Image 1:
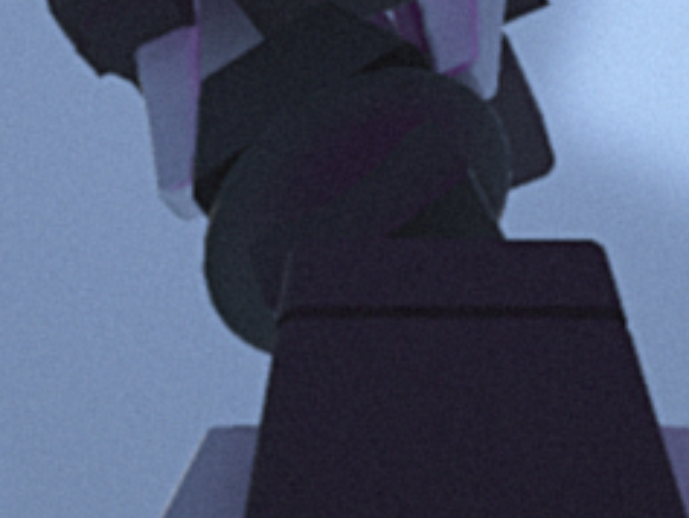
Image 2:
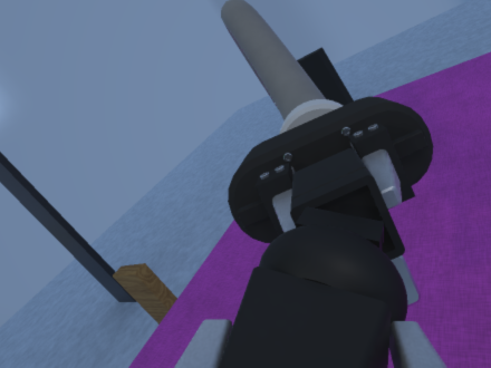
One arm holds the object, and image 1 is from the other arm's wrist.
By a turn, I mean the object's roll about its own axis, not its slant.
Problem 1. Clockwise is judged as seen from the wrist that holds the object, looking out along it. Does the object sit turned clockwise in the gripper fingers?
no
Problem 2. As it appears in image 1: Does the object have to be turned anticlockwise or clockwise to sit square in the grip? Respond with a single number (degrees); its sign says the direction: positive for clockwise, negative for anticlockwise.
-3
